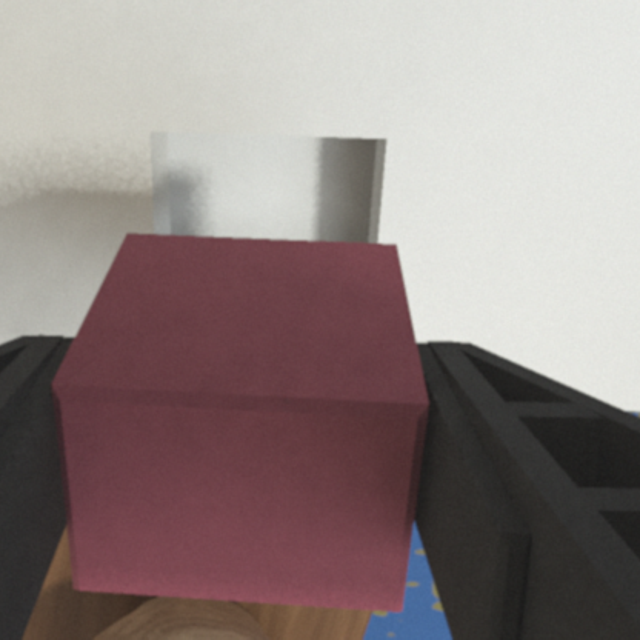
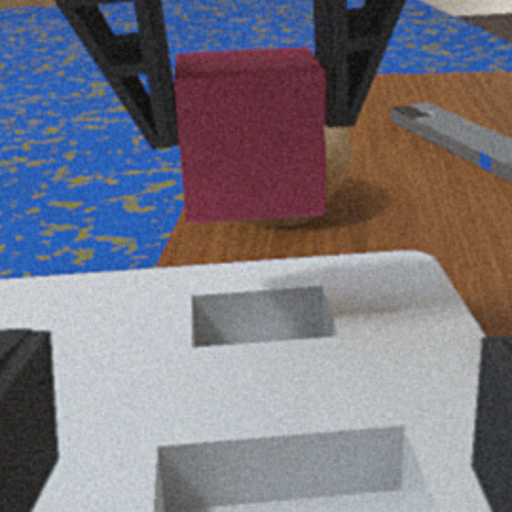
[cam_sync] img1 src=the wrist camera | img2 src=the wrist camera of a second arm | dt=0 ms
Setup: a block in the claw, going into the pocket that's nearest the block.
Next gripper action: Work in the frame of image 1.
It's lined up and straight, so guide it straight in.
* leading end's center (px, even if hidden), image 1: [259, 322]
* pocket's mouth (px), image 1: [265, 220]
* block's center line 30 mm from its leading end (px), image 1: [238, 486]
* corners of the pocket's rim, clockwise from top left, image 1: [149, 131], [387, 138], [372, 302], [156, 293]
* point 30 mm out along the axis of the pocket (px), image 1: [253, 316]
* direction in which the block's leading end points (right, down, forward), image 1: [0.08, -0.44, 0.89]
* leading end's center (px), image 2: [252, 202]
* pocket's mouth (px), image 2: [261, 314]
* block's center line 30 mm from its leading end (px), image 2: [247, 74]
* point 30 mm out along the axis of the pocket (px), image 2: [255, 202]
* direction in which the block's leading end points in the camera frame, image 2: [0.03, 0.90, 0.43]
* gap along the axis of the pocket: 30 mm
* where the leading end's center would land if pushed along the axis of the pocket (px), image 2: [258, 312]
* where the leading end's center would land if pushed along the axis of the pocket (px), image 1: [270, 227]
